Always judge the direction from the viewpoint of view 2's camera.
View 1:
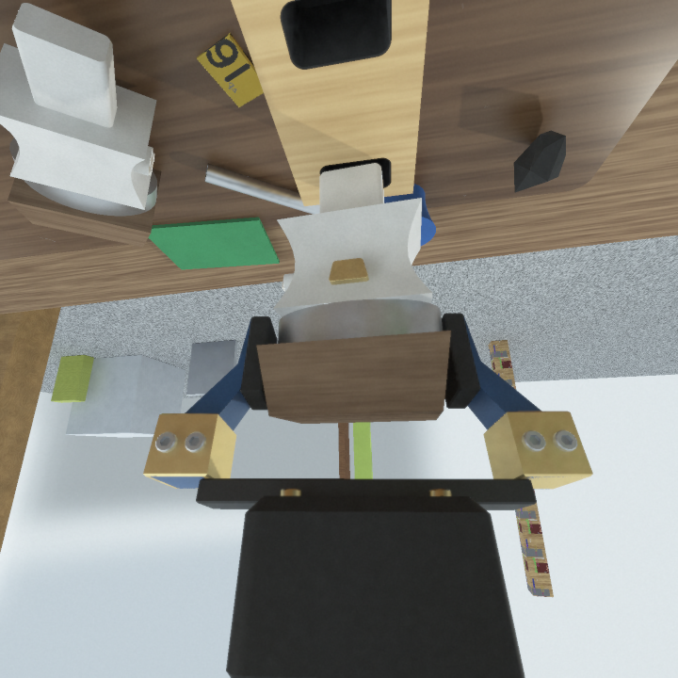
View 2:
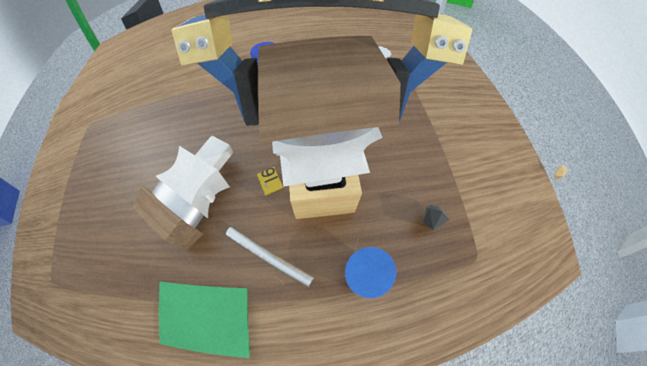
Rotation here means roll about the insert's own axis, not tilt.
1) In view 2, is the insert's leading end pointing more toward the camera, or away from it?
away
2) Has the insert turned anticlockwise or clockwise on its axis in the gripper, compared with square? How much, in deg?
anticlockwise, 10°
